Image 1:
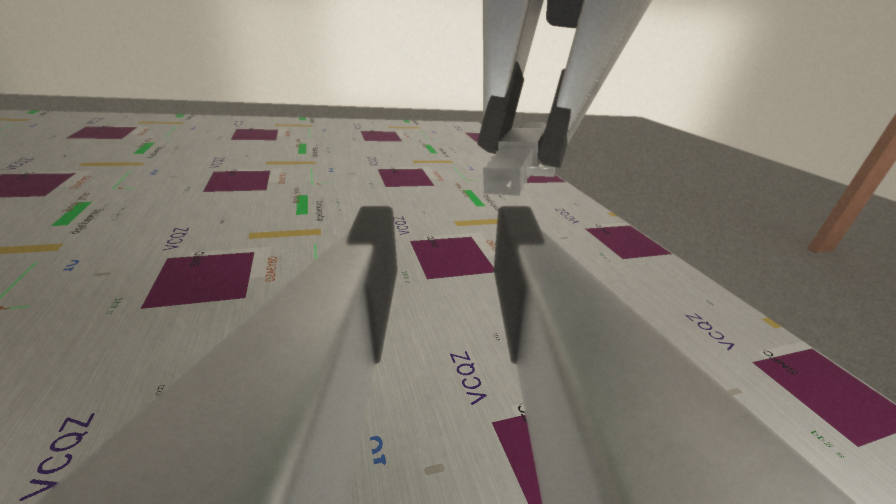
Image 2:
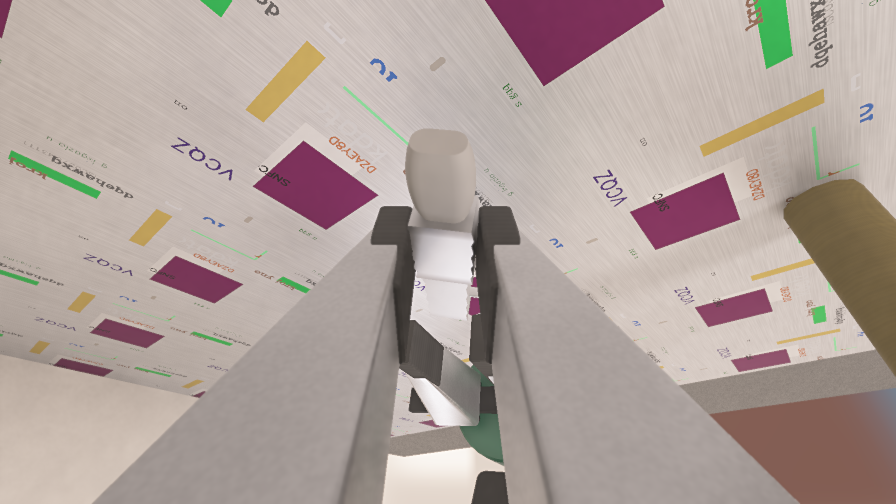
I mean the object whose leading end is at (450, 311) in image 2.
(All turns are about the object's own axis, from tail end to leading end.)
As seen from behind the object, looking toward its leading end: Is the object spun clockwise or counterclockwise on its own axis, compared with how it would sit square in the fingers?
clockwise

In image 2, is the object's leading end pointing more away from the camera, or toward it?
away

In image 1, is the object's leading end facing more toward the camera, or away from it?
toward
